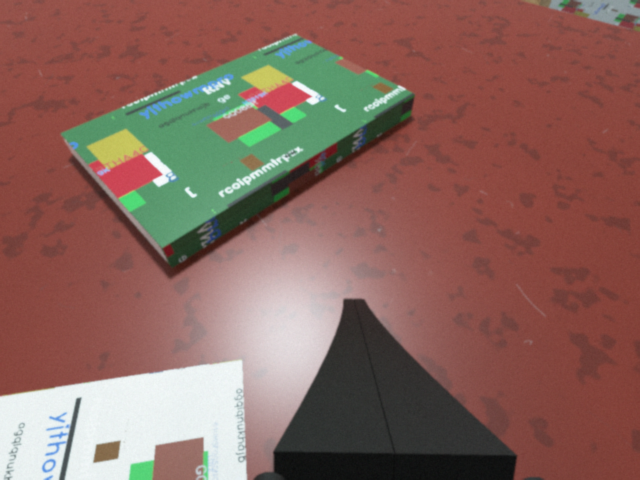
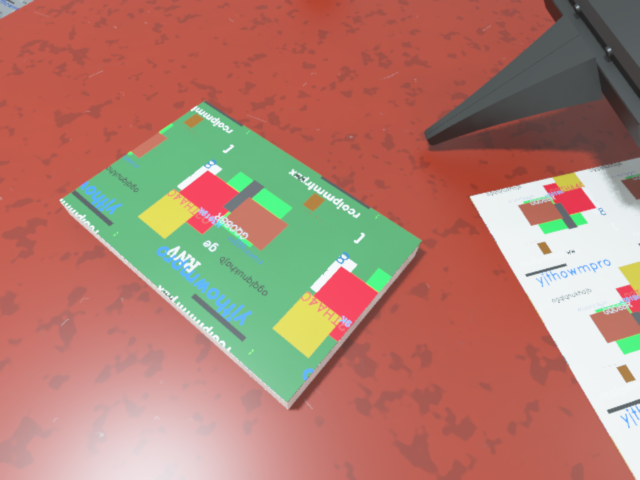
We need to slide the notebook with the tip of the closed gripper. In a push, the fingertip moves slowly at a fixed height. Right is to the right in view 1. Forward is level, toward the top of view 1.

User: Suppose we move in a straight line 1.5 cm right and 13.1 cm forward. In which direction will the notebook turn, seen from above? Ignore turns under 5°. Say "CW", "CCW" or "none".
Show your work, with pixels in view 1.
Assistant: The push goes from (353, 306) to (368, 98).
In view 1, it goes mostly up.
The center of mass is at (248, 123).
The push's line passes right of the center of mass.
Pushing up, right of the center of mass, turns it counterclockwise.
Answer: CCW

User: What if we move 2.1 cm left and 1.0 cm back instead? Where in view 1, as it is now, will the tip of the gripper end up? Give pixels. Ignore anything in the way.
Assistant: (293, 331)

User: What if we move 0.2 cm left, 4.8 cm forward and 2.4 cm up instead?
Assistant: (346, 163)

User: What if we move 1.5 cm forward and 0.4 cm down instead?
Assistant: (350, 278)
